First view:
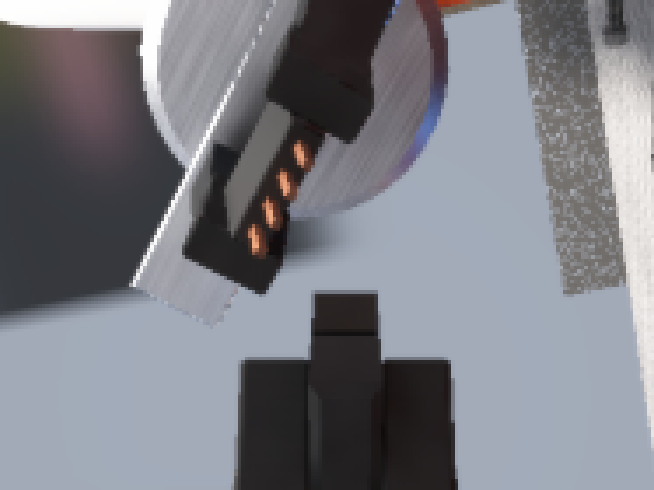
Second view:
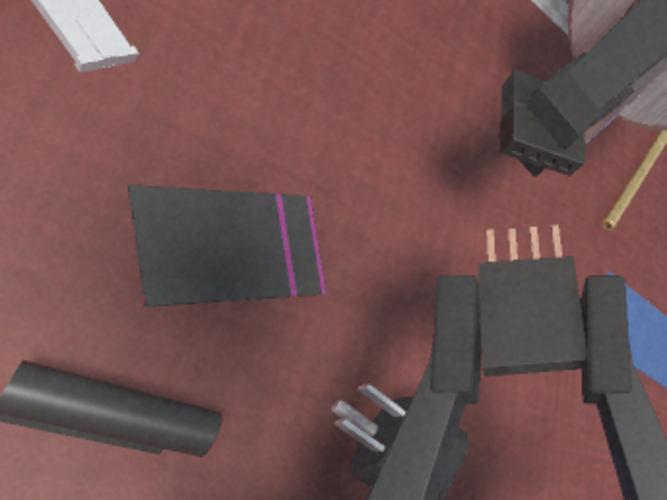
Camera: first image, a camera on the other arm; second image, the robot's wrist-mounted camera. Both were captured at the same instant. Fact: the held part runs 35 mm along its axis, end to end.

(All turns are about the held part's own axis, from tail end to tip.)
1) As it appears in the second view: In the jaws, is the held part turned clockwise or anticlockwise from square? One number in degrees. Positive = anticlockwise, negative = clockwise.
0
